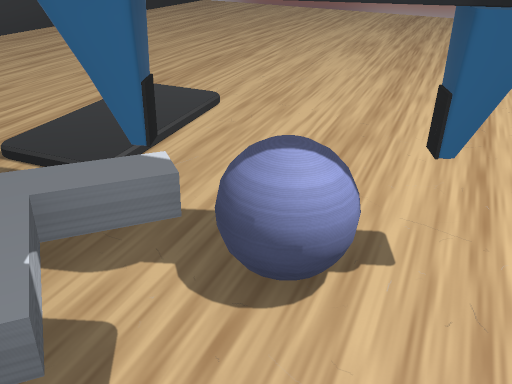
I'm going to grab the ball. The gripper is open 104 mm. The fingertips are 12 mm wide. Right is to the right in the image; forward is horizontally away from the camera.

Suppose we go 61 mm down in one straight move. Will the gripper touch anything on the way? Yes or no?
Yes
